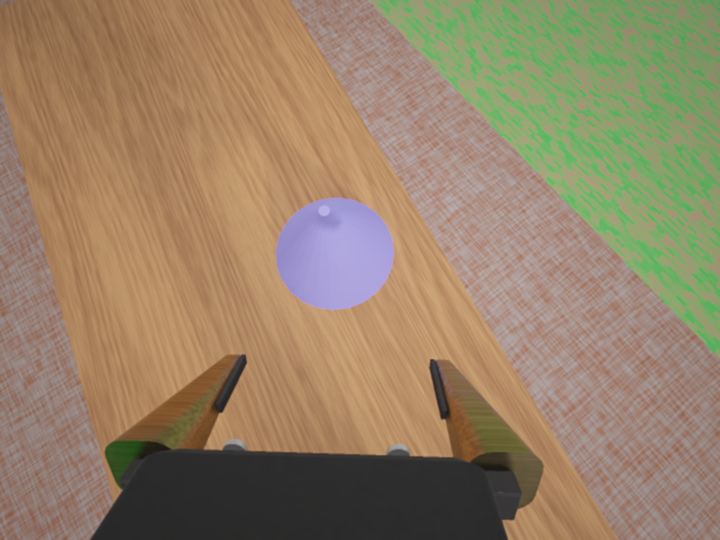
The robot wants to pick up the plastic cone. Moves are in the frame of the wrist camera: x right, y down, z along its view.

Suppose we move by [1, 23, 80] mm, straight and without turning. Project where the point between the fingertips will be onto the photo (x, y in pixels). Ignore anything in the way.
[348, 365]

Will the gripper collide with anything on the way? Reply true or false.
false

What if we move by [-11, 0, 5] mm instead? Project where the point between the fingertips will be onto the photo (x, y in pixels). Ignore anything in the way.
[309, 357]

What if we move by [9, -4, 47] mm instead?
[362, 328]

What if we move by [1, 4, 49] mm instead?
[346, 342]

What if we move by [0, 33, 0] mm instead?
[337, 455]

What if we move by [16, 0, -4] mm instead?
[383, 364]

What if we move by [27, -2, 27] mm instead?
[405, 339]

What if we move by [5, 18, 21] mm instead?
[353, 390]

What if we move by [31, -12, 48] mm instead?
[408, 309]
